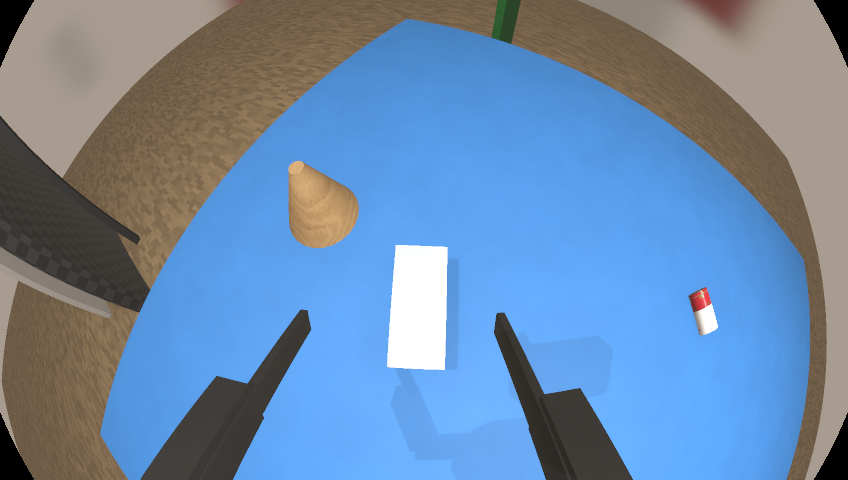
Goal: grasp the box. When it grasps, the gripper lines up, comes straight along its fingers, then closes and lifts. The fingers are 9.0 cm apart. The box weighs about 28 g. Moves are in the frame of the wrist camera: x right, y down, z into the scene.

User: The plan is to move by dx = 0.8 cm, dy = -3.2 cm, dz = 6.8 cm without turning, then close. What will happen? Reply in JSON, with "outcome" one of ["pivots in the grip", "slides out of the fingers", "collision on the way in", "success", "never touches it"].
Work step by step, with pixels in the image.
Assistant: Open fingertips: (356, 250) and (483, 250)
Their height above the table: 4.8 cm
Way in: clear.
Between the pads: nothing. They close 1.6 cm short of it.
Answer: {"outcome": "never touches it"}

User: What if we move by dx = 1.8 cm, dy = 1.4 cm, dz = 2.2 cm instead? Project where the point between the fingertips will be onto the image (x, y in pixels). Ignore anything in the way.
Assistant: (437, 337)

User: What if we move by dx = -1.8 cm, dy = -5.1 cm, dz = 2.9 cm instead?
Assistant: (371, 219)
